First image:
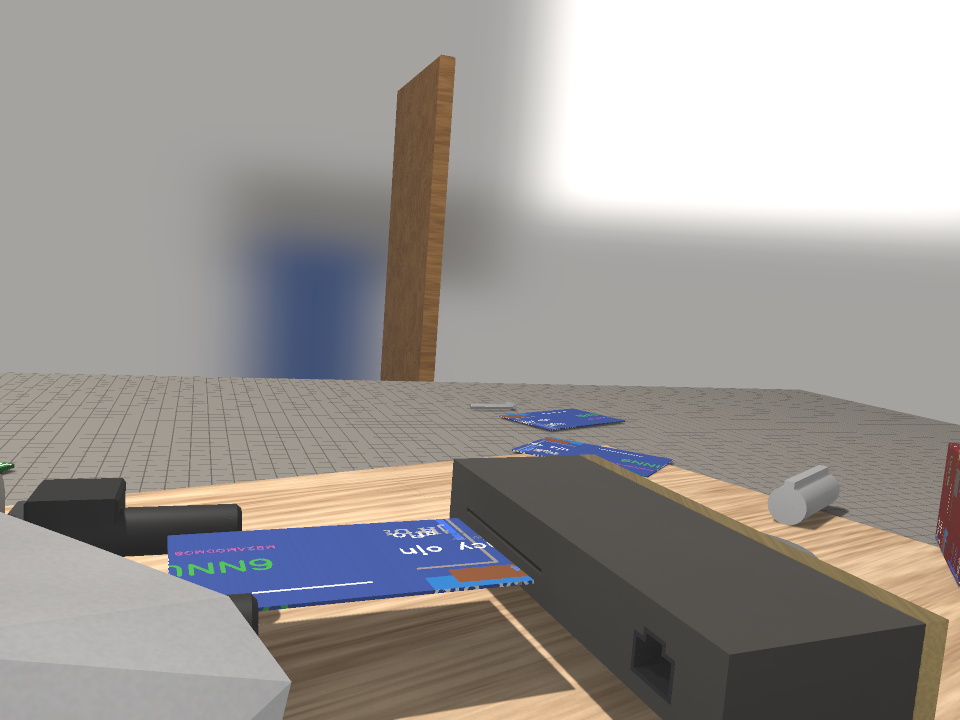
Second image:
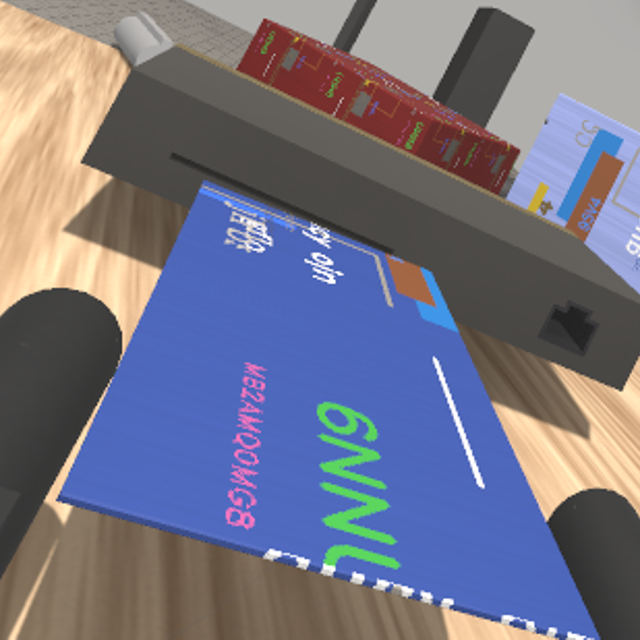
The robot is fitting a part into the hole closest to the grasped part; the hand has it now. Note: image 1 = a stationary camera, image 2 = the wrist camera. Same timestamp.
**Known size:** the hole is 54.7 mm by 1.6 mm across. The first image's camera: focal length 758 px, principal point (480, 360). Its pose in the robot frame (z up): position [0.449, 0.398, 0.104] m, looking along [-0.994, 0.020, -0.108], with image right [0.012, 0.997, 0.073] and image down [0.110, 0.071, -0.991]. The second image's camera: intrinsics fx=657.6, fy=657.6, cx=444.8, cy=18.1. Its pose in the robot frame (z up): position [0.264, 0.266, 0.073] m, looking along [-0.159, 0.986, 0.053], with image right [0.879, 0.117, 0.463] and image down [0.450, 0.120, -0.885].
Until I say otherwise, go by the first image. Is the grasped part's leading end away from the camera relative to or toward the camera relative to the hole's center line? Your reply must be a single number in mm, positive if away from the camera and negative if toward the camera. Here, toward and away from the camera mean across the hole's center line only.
-7.9
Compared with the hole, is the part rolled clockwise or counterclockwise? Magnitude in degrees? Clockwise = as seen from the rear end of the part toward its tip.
Counterclockwise, 1°
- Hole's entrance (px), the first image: (500, 537)
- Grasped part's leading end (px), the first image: (492, 547)
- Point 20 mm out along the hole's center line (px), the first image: (437, 541)
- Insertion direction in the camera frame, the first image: [0.92, 0.03, 0.39]
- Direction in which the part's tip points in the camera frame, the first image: [0.92, 0.02, 0.39]
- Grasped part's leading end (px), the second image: (321, 229)
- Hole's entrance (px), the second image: (286, 206)
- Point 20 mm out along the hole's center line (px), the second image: (284, 240)
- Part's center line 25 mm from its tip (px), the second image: (326, 280)
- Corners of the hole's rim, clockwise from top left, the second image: (175, 153), (392, 248), (388, 255), (172, 160)
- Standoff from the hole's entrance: 6.2 mm
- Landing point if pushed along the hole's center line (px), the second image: (320, 219)
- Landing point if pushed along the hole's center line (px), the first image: (511, 545)
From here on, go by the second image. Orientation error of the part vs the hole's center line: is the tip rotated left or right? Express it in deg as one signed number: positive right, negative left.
0
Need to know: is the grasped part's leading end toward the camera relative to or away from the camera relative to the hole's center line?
Away
